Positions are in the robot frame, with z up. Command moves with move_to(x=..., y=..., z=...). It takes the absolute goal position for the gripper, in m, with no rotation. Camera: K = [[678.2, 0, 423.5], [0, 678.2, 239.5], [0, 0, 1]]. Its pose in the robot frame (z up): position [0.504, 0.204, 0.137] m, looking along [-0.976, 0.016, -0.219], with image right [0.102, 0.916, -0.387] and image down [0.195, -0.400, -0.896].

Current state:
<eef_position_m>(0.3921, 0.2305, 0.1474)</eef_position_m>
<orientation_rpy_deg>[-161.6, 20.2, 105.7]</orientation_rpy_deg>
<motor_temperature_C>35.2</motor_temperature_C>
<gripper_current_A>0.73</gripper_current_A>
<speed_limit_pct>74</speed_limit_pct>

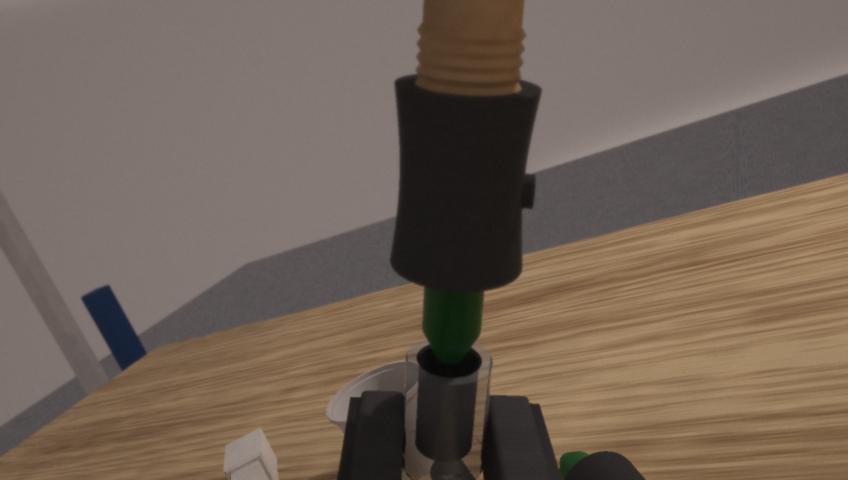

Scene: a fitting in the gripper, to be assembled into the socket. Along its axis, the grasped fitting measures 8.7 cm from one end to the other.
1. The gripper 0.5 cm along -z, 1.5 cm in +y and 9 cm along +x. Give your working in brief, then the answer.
Now at (0.3921, 0.2305, 0.1474)
Move by (0.0900, 0.0150, -0.0050)
x: 0.3921 + 0.0900 = 0.4821
y: 0.2305 + 0.0150 = 0.2455
z: 0.1474 - 0.0050 = 0.1424
So: move_to(x=0.4821, y=0.2455, z=0.1424)

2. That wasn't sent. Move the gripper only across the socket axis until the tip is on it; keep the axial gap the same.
move_to(x=0.3922, y=0.2304, z=0.1474)

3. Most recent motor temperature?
35.2 C
